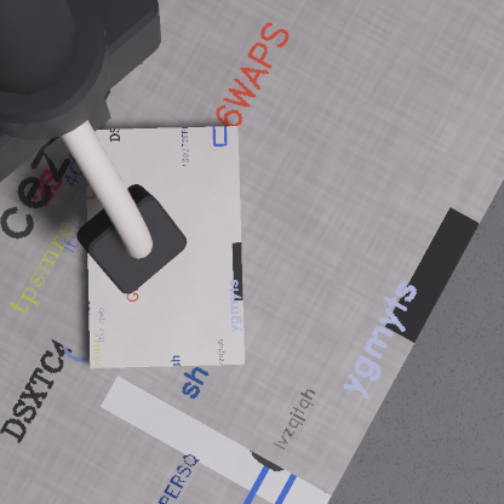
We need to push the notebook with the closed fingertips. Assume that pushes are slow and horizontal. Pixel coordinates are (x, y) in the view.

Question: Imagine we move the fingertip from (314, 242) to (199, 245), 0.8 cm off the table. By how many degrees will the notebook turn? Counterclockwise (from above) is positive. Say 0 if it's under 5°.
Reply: 0
